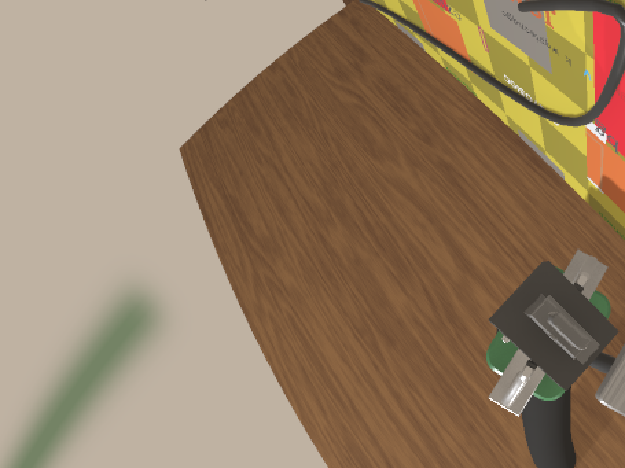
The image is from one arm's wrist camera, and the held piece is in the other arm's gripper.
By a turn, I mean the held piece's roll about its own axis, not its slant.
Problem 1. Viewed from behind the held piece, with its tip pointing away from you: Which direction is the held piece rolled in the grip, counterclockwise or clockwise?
Counterclockwise
